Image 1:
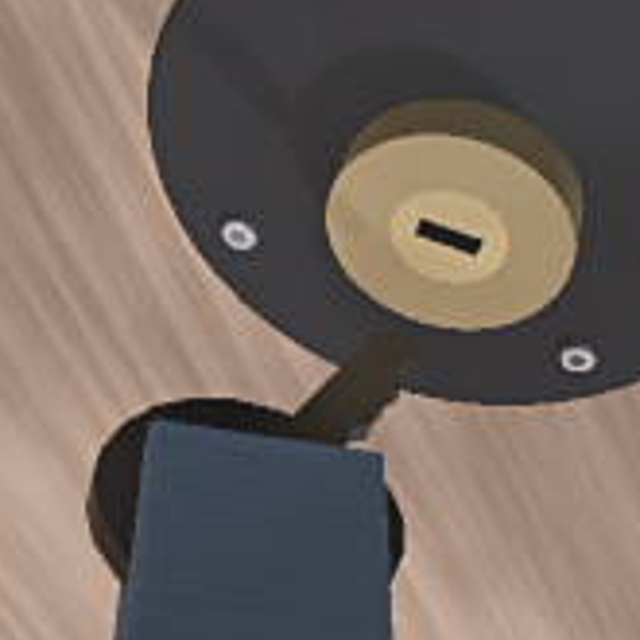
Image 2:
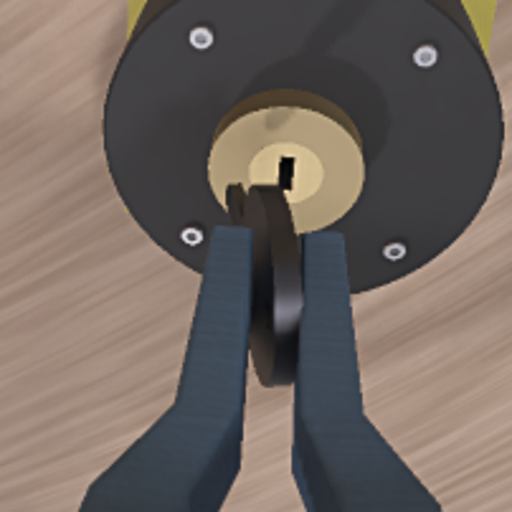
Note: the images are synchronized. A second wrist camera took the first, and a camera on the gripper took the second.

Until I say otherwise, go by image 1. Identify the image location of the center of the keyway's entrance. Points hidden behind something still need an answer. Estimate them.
[449, 237]
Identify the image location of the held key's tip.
[408, 343]
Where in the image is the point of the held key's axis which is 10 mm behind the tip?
[368, 387]
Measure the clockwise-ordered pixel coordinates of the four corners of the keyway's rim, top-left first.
[421, 217], [484, 240], [476, 256], [414, 234]
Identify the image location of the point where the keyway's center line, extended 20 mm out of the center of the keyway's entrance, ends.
[406, 371]
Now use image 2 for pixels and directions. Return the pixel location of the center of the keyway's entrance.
[286, 173]
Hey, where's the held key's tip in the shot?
[231, 195]
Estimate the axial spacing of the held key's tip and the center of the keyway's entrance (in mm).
8
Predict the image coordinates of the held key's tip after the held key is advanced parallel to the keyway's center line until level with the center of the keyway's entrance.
[235, 169]
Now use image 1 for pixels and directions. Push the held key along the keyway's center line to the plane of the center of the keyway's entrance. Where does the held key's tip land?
[425, 291]
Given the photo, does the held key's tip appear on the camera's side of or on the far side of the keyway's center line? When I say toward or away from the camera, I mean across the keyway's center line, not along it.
far side
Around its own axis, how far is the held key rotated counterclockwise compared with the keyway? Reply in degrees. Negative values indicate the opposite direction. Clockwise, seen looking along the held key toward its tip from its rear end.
2
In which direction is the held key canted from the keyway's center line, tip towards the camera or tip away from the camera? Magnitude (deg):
13 degrees away
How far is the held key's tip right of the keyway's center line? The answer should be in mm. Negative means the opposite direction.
-1
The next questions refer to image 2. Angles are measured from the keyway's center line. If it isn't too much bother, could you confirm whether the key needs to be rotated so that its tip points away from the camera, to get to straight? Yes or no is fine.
No
